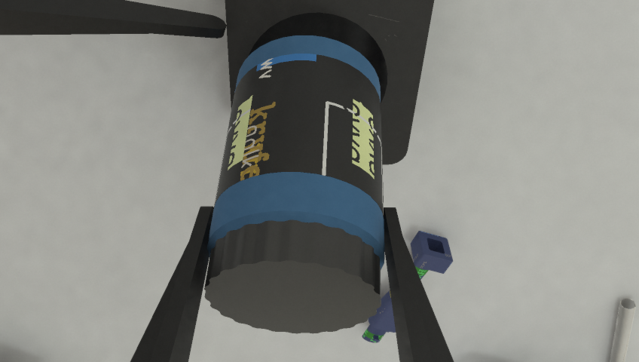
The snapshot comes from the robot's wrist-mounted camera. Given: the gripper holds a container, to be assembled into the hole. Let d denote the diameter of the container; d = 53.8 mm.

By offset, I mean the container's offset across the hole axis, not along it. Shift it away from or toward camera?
Away
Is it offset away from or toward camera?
Toward
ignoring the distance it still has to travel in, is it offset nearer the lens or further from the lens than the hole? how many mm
nearer the lens, 1 mm
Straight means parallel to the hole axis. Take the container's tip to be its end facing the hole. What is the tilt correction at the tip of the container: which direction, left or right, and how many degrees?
Left, 3°
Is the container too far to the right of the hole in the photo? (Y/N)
N
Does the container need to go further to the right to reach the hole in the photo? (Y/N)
Y
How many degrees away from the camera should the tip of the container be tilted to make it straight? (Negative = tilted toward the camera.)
16°
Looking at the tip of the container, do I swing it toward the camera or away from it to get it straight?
Away
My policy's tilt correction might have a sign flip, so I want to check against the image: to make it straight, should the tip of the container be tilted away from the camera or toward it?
The tip should be tilted away from the camera.
